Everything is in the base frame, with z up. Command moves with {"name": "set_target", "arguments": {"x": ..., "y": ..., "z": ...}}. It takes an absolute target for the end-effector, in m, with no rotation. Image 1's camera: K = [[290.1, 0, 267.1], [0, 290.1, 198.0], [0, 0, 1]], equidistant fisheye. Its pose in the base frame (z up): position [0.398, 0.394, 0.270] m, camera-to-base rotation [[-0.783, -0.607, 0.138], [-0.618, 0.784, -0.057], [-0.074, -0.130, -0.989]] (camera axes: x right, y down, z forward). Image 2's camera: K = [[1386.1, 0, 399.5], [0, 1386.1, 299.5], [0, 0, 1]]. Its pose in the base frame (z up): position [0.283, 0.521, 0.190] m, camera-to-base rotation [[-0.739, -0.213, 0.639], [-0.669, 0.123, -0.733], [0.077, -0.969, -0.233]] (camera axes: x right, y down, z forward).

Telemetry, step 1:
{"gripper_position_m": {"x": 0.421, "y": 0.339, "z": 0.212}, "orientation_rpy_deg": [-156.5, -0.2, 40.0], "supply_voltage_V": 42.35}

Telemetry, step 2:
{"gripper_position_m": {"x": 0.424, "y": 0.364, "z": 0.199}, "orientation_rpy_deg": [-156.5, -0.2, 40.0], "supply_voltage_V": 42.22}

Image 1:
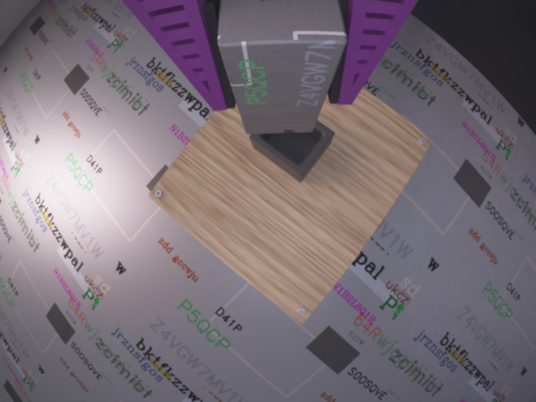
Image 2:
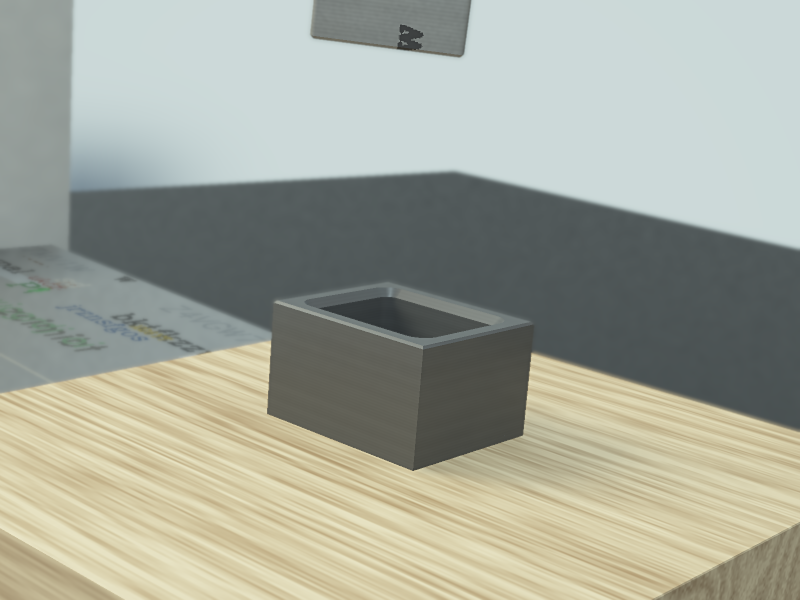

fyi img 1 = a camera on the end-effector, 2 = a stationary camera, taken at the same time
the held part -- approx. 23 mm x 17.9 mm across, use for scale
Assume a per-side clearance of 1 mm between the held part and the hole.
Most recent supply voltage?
42.22 V
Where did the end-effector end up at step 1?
{"x": 0.421, "y": 0.339, "z": 0.212}
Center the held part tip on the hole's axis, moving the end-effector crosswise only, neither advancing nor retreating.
{"name": "set_target", "arguments": {"x": 0.424, "y": 0.356, "z": 0.199}}
